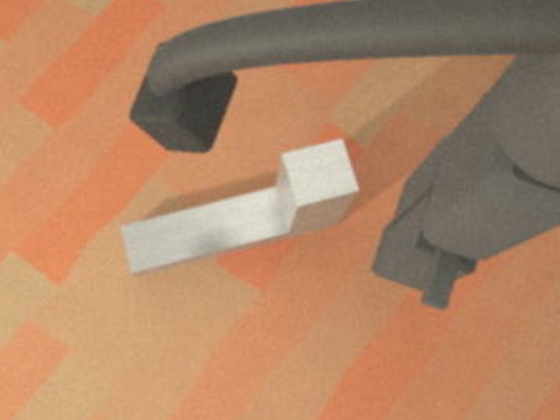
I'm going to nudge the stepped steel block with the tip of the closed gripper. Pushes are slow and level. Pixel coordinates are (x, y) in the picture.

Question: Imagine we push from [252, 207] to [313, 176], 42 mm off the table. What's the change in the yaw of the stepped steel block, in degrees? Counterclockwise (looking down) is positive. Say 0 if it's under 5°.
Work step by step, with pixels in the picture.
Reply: In the picture, it goes mostly right.
The center of mass is at [266, 209]. Projected to the push's height, it's at [268, 198].
The push's line passes through the center of mass.
Pushing right, through the center of mass, slides it with almost no turn.
Answer: 0
